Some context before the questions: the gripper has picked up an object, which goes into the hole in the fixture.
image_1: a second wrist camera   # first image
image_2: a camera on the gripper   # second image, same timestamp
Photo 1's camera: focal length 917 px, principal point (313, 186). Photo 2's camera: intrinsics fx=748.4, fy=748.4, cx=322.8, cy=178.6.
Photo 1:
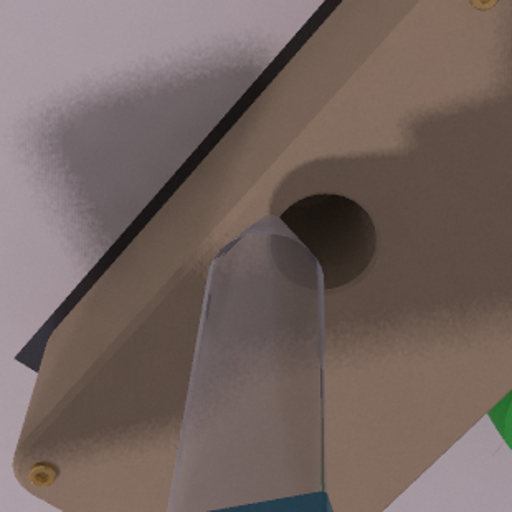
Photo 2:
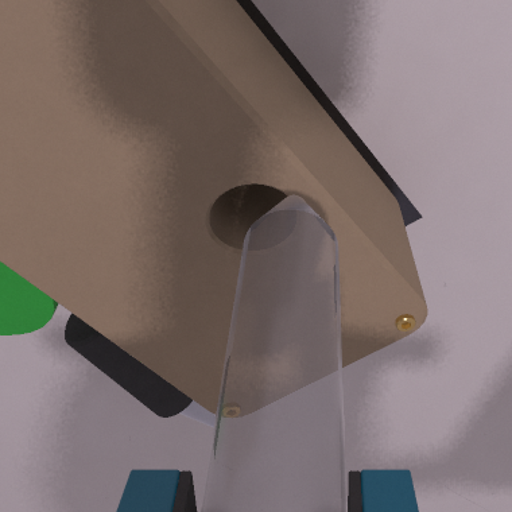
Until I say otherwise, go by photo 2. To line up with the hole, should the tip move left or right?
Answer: Left
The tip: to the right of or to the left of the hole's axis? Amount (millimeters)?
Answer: Right, 7.1 mm
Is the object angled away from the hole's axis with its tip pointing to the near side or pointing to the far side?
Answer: Far side
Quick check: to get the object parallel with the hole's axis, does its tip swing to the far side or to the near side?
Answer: Near side
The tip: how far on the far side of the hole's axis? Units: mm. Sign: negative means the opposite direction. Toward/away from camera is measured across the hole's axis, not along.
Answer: -6.3
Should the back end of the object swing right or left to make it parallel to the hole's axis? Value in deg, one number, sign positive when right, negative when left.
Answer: +5
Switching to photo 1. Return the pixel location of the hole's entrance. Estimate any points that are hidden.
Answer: (324, 244)
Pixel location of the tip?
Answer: (270, 225)
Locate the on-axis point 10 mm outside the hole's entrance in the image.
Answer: (332, 277)
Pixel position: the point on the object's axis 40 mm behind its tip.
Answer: (253, 440)
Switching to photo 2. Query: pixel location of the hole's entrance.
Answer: (253, 220)
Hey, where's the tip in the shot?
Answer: (293, 204)
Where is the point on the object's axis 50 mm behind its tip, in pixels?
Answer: (278, 443)
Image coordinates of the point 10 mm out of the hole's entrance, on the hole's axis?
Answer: (254, 260)
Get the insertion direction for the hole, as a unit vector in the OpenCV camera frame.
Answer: [-0.10, -0.61, 0.79]
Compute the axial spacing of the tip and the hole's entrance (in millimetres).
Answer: 3.8 mm
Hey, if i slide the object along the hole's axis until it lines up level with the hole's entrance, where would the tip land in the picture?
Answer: (292, 190)
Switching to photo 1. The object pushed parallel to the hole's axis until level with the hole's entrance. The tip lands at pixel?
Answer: (268, 214)
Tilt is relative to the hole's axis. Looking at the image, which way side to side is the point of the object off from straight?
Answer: Right
